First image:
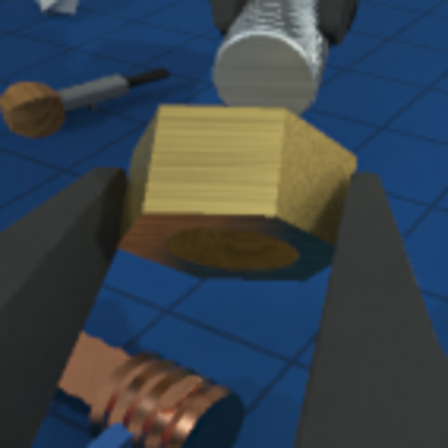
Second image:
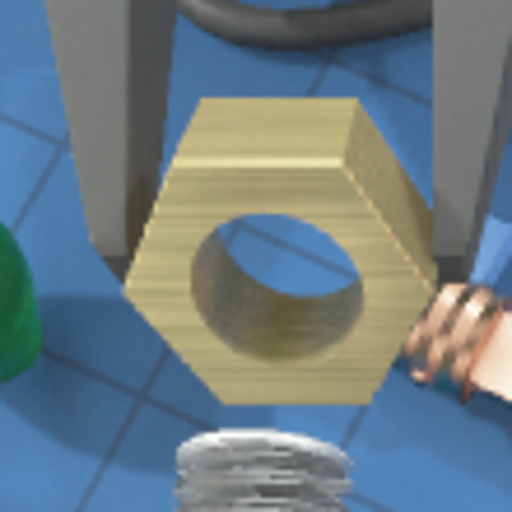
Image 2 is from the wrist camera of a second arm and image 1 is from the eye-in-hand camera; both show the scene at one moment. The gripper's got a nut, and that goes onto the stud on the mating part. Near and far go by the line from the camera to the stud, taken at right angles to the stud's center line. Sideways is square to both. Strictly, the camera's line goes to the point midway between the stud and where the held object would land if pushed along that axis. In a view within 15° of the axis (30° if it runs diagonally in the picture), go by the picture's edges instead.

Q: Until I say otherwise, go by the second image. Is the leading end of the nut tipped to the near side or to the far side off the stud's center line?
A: near side
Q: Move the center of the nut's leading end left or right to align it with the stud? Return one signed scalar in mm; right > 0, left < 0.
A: -1
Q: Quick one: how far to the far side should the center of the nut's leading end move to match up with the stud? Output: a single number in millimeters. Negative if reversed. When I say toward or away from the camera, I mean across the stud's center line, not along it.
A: -3
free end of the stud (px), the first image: (264, 81)
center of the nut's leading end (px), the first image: (244, 152)
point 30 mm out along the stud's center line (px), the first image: (230, 163)
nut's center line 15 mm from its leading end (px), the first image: (234, 238)
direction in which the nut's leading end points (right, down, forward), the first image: [0.04, -0.92, 0.38]
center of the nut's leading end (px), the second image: (277, 294)
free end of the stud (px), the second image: (265, 456)
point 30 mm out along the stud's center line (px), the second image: (274, 208)
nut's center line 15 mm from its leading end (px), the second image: (295, 232)
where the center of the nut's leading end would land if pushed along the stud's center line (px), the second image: (271, 464)
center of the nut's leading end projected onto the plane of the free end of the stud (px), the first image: (265, 97)
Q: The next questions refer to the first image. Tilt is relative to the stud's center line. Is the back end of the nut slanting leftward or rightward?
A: It slants rightward.
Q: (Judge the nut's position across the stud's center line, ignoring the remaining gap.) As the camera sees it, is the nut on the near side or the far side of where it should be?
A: the far side
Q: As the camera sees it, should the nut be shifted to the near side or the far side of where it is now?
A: the near side
